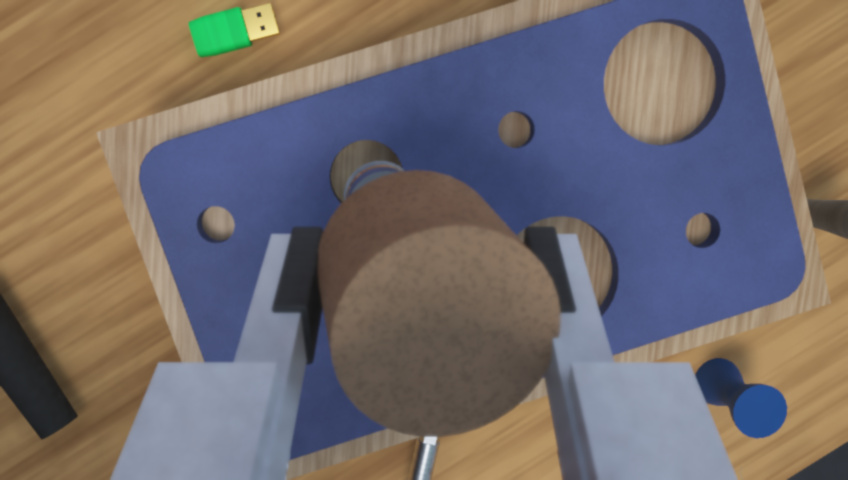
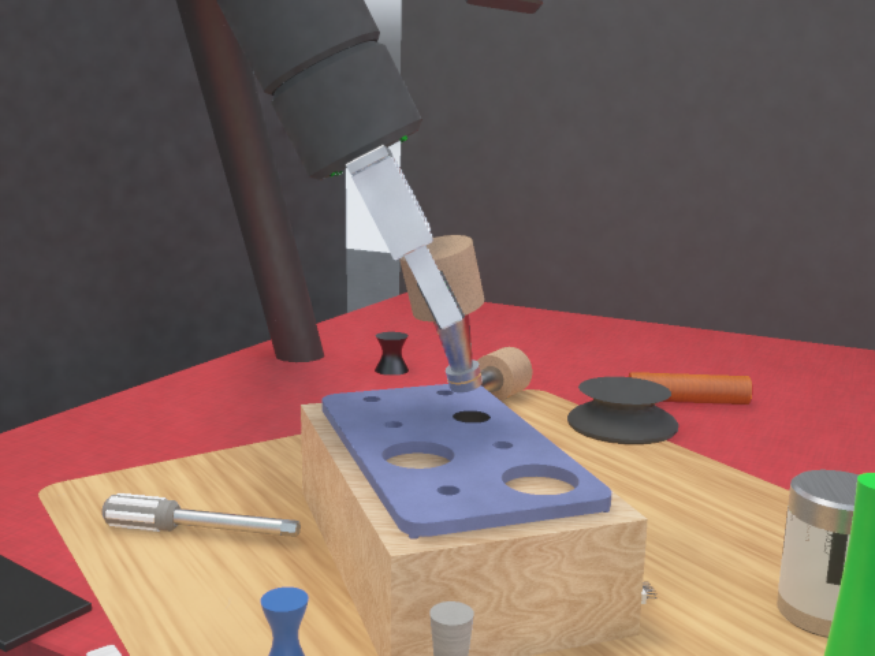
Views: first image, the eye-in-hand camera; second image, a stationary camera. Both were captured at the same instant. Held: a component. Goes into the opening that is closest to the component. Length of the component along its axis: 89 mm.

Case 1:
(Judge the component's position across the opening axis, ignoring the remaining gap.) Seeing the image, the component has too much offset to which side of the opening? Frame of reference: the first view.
The right

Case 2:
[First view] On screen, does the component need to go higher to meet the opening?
Yes

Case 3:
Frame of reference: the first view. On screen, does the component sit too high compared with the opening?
No

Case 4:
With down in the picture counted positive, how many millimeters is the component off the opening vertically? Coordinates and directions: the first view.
4.1 mm

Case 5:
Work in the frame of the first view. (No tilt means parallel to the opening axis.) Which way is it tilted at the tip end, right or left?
left

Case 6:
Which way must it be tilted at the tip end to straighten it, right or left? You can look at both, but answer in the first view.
right

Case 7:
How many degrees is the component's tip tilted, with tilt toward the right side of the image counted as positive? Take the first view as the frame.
-7.9°

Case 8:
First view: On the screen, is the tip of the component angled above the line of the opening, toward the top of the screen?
Yes

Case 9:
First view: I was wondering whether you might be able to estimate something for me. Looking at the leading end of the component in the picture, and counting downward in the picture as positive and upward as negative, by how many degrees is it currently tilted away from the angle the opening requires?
-13.1°

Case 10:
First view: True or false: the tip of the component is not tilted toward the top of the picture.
False
